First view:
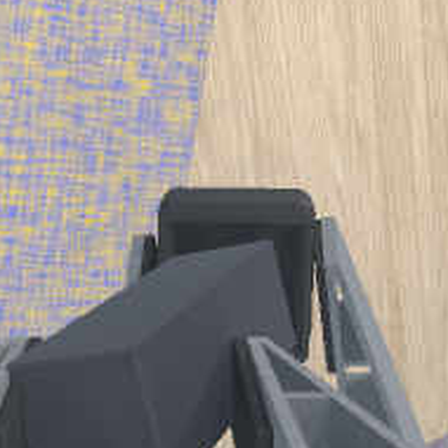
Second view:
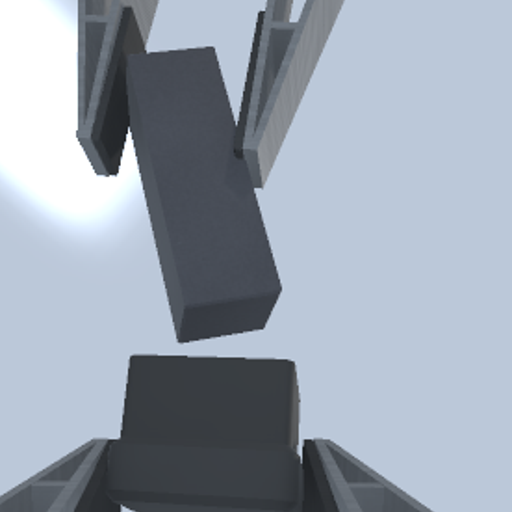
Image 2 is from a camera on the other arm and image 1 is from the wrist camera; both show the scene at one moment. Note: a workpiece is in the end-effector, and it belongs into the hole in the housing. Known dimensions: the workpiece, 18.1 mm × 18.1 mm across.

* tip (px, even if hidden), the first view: [234, 298]
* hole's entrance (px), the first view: [234, 290]
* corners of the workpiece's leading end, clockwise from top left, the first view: [177, 258], [270, 241], [293, 339], [201, 351]
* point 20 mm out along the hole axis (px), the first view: [232, 323]
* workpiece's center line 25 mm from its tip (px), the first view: [182, 345]
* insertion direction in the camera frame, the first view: [0.11, -0.19, 0.98]
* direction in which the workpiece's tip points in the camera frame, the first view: [0.40, -0.20, 0.90]
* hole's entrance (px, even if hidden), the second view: [220, 380]
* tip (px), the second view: [228, 319]
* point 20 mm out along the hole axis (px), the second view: [228, 278]
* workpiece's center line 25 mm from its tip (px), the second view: [199, 205]
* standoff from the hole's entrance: 12.5 mm
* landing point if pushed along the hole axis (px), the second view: [223, 383]
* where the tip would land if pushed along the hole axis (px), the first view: [235, 279]
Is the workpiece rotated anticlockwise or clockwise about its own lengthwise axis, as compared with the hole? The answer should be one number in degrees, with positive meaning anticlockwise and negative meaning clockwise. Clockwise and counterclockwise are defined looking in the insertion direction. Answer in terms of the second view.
15
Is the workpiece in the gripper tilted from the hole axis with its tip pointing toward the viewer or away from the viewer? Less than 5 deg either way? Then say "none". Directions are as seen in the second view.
none
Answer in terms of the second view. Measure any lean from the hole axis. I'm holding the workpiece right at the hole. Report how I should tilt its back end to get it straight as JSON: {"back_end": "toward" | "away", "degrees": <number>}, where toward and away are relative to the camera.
{"back_end": "toward", "degrees": 2}
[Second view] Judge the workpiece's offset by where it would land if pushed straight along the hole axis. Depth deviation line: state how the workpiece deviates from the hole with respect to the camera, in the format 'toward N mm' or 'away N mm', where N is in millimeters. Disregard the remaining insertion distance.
away 2.1 mm
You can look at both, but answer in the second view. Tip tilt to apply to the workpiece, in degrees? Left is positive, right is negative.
+17°
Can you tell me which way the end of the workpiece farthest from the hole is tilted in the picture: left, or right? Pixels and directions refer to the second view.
Left
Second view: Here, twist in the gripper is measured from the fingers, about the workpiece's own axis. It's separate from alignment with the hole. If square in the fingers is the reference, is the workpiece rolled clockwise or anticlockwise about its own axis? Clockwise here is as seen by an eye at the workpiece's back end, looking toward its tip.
anticlockwise
